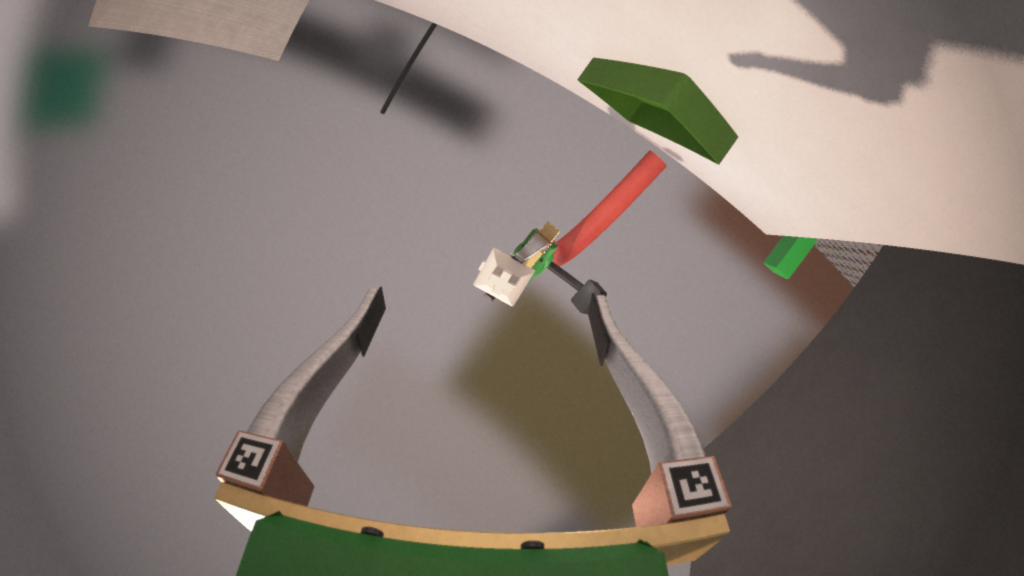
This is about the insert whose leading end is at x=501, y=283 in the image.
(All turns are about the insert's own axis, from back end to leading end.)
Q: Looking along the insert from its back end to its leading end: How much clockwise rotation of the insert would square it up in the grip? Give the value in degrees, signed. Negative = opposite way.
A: -7.0
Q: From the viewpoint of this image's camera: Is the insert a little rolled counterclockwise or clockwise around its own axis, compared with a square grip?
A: counterclockwise
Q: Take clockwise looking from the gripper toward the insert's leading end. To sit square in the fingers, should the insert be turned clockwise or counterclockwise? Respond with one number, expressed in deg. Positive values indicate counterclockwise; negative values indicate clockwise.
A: +7.0
